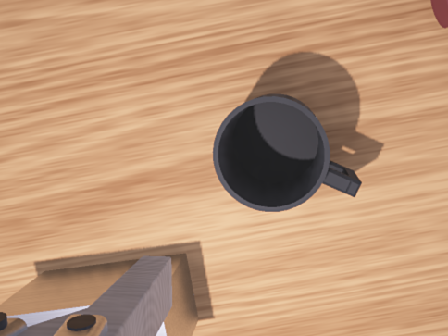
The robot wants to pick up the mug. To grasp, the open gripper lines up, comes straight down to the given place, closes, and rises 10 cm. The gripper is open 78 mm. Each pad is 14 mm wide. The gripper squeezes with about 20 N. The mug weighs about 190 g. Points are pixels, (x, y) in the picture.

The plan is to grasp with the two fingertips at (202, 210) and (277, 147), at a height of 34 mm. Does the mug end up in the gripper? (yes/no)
yes
